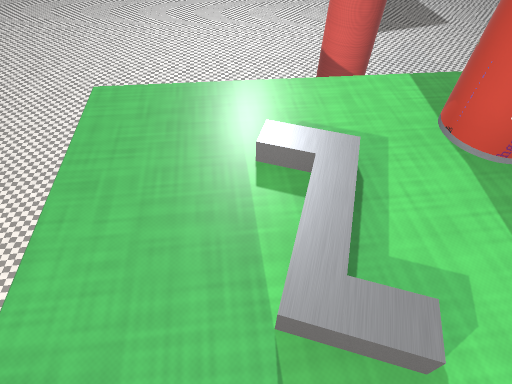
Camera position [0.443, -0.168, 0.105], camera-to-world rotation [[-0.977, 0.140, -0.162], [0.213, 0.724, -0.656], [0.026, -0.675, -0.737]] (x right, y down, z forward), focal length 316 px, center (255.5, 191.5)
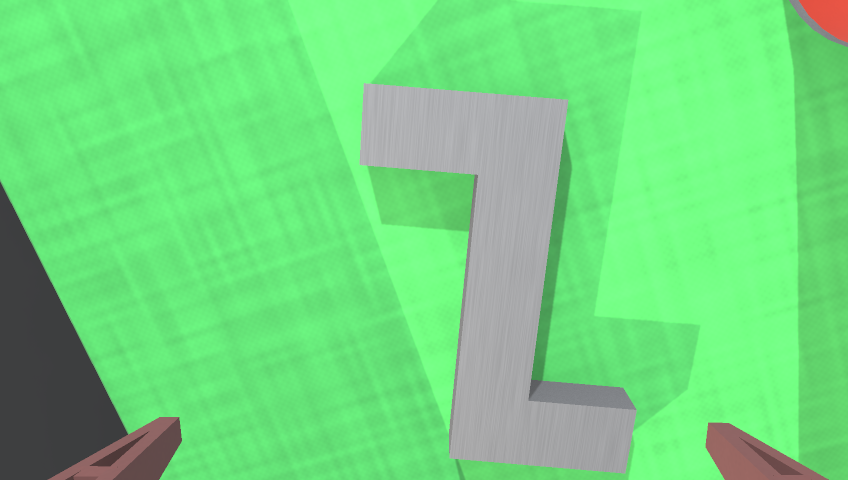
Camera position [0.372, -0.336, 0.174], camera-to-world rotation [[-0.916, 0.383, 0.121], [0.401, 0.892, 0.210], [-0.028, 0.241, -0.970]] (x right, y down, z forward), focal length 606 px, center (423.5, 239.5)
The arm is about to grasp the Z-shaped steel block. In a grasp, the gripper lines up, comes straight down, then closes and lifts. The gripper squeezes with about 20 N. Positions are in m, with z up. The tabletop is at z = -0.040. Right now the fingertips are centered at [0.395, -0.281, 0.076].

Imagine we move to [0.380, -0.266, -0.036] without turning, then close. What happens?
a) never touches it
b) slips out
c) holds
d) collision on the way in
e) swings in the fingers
c
